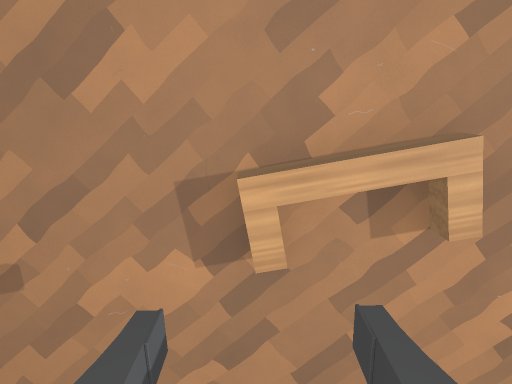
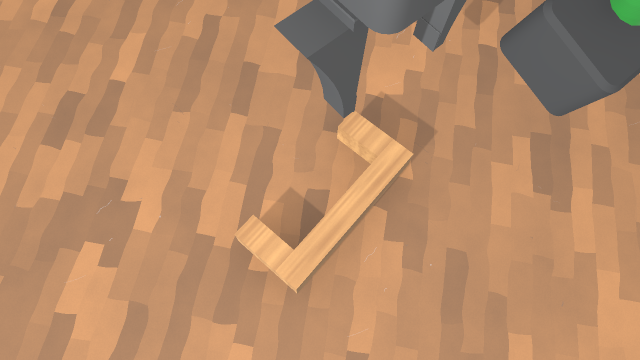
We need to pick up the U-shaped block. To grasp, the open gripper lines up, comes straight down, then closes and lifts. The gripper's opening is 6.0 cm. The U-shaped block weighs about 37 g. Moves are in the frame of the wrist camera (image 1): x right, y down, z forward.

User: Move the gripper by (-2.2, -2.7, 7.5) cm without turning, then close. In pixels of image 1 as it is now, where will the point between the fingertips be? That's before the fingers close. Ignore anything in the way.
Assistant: (219, 222)

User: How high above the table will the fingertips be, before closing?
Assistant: 0.8 cm

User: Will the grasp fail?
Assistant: Yes.
